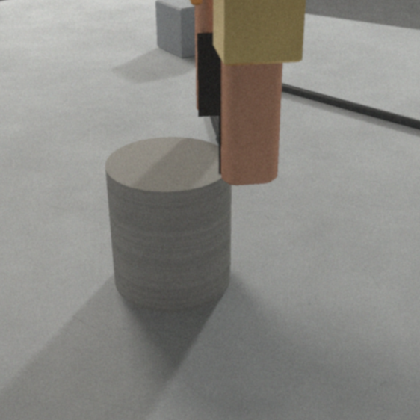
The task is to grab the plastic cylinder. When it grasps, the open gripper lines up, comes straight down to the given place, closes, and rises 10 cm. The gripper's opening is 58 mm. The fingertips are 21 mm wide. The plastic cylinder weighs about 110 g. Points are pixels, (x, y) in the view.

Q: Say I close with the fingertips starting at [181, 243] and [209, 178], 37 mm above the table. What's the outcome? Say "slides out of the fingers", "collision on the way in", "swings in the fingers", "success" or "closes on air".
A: success
